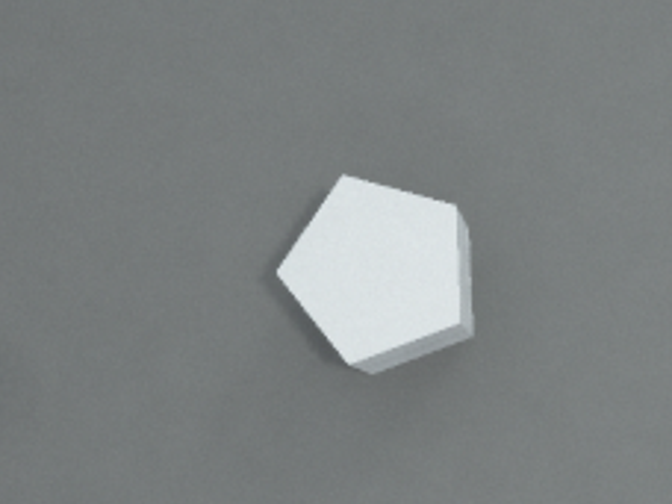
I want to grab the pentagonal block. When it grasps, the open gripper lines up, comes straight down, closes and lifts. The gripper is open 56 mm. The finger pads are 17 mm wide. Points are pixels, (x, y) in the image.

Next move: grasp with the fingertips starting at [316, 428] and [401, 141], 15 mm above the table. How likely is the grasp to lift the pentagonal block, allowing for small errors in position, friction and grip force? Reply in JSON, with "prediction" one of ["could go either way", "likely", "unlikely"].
{"prediction": "likely"}
